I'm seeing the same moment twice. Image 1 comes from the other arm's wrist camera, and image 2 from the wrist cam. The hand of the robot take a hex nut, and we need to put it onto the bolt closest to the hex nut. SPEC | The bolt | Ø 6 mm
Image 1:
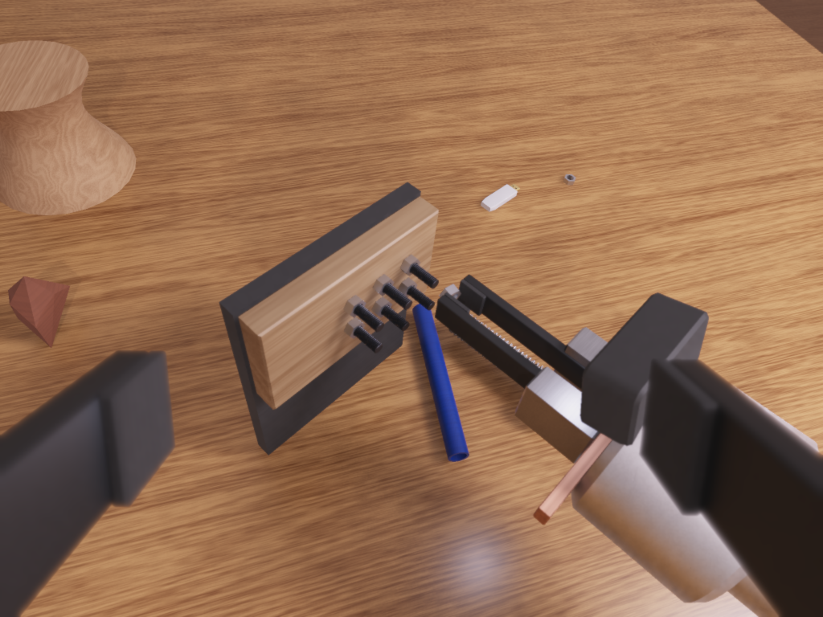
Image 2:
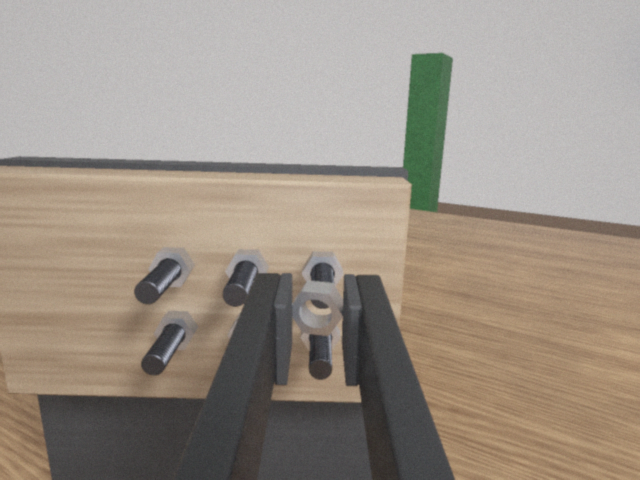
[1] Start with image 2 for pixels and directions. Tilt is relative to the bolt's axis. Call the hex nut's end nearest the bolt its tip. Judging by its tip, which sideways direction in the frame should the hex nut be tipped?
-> Left
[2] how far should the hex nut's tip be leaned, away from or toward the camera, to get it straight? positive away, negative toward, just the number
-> +5°
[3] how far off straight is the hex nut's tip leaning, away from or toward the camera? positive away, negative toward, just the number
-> -5°
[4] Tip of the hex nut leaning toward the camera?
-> Yes
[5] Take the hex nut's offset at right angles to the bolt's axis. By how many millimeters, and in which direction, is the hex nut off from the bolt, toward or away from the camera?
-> 2.8 mm toward the camera
